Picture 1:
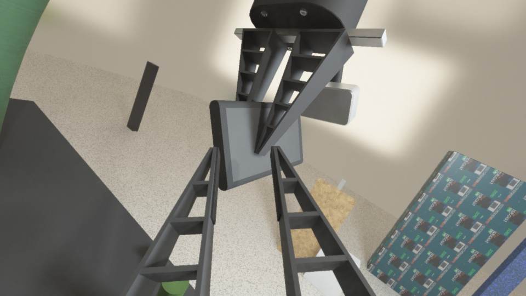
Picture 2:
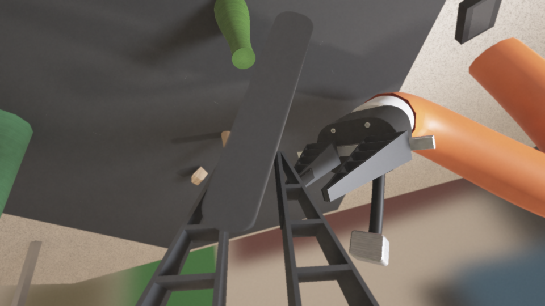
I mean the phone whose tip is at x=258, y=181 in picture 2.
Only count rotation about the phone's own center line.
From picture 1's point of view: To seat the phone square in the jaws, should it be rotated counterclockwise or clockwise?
Clockwise
